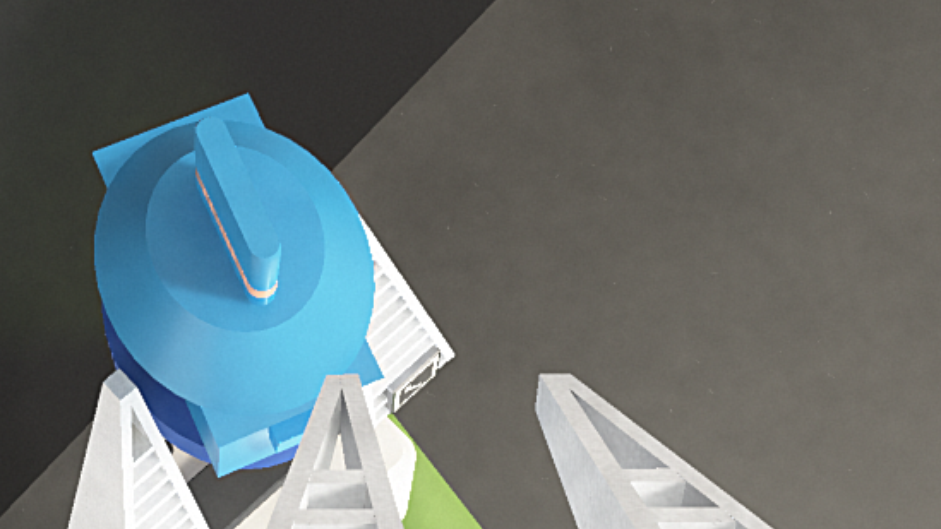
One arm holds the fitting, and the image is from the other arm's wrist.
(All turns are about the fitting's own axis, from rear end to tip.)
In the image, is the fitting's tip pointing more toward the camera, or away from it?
Toward
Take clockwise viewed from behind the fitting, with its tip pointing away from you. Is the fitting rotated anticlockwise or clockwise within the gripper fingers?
Anticlockwise
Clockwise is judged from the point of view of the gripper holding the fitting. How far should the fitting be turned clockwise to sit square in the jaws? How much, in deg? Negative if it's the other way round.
18
